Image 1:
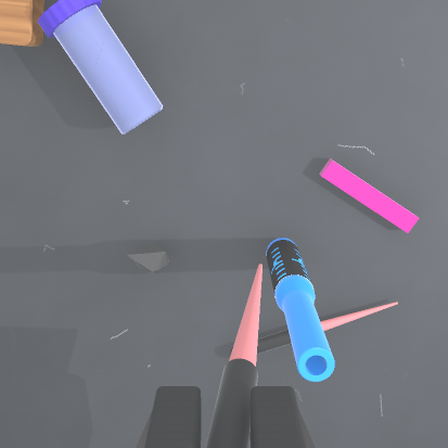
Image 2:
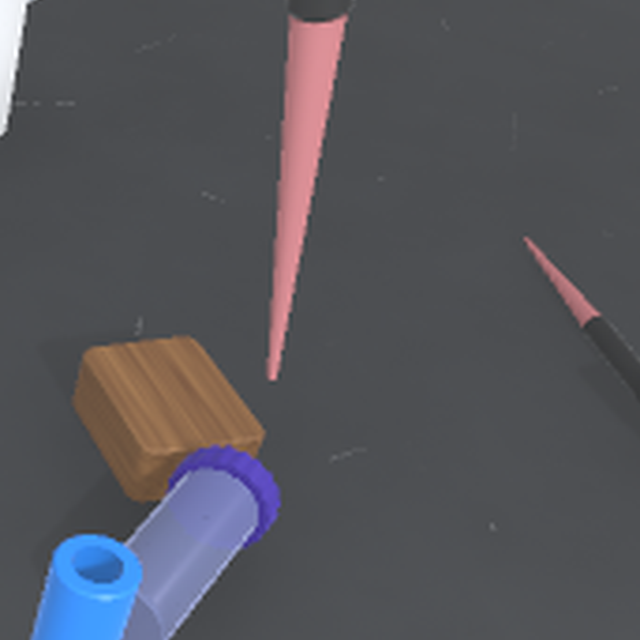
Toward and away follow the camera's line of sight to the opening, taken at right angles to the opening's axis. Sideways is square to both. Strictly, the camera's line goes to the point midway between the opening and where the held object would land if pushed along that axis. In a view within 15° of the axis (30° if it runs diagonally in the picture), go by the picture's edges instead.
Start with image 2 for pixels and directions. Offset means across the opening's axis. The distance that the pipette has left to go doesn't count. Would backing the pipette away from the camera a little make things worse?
Yes
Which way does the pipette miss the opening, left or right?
right
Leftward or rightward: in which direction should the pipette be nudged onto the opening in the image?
Leftward
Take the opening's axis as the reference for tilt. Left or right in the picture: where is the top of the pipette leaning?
Left
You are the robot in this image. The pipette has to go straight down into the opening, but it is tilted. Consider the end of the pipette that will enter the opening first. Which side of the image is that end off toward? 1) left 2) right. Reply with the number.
2
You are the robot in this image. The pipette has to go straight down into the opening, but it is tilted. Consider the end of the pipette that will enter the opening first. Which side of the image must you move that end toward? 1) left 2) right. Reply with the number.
1
